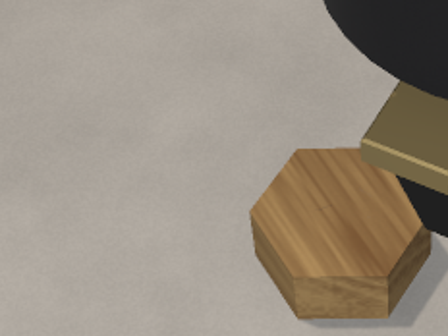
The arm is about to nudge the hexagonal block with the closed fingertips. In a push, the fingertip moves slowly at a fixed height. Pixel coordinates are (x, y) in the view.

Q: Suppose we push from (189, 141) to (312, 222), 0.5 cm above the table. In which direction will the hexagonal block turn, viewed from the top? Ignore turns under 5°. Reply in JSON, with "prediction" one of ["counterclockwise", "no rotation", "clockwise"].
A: {"prediction": "no rotation"}
